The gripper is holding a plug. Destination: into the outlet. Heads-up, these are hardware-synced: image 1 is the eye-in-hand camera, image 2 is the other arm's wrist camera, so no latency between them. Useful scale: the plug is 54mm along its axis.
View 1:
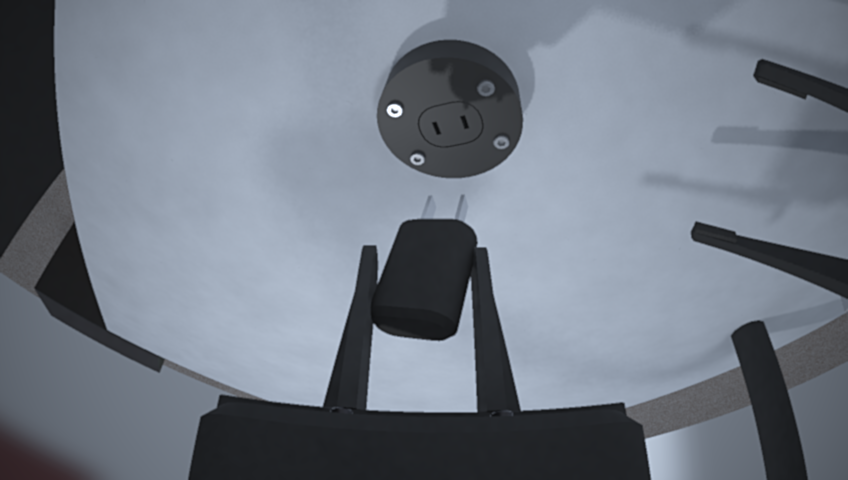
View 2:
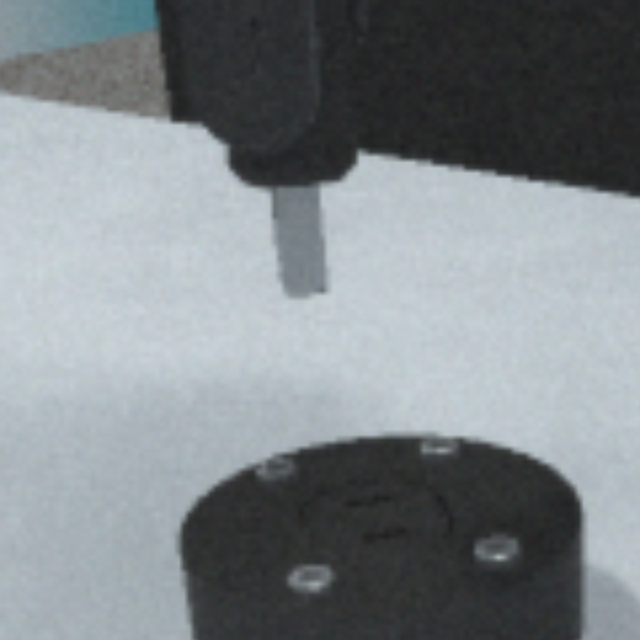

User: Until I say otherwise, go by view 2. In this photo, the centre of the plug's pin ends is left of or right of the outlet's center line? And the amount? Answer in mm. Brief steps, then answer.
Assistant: Leading end at (303, 287), outlet at (376, 517)
Gap along the axis ≈ 38.6 mm
Pushed straight in, it lands at (327, 523)
Its miss has a component of 49.3 px left
Scale that way ≈ 6.37 px/mm
Offset = 49.3 / 6.37 = 7.7 mm
=> Left, 7.7 mm

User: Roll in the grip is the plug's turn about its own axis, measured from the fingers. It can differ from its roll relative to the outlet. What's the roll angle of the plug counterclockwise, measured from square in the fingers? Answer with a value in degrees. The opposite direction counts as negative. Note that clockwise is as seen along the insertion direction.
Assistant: 17

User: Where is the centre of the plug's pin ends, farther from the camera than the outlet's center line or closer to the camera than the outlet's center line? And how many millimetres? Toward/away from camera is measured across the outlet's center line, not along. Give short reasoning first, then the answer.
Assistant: View 2: leading end at (303, 287), outlet at (376, 517)
View 1: leading end at (448, 200), outlet at (450, 125)
Let g be the gap along the axis, d the offset away from view 2's camera, and s the offset to the right in view 2
s ≈ -7.7 mm
In view 2 it looks 34.4 mm out along the axis: 0.9 g + 0.44 d + 0.01 s = 34.4
In view 1 it looks 2.3 mm across the axis (right is positive): -0.97 d - 0.25 s = 2.3
Solving: g = 38.5 mm, d = -0.4 mm
=> Closer, 0.4 mm

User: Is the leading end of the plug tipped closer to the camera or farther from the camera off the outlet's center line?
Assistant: Closer

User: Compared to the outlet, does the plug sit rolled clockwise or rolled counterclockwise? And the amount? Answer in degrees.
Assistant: Clockwise, 3 degrees
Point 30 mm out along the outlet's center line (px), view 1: (445, 169)
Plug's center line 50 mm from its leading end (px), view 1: (413, 316)
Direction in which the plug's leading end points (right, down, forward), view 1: [0.25, -0.76, 0.60]
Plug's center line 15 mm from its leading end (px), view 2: (293, 182)
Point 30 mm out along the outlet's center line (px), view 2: (361, 338)
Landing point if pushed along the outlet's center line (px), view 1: (454, 139)

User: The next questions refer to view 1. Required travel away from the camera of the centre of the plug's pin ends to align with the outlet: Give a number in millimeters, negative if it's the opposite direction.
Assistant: -7.4
